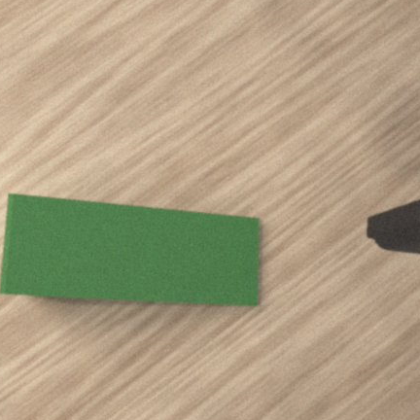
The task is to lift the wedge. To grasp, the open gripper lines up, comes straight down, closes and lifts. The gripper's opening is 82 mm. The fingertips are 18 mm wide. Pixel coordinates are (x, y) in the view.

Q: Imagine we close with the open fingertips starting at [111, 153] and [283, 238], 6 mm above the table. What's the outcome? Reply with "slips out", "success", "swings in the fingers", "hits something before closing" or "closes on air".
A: slips out
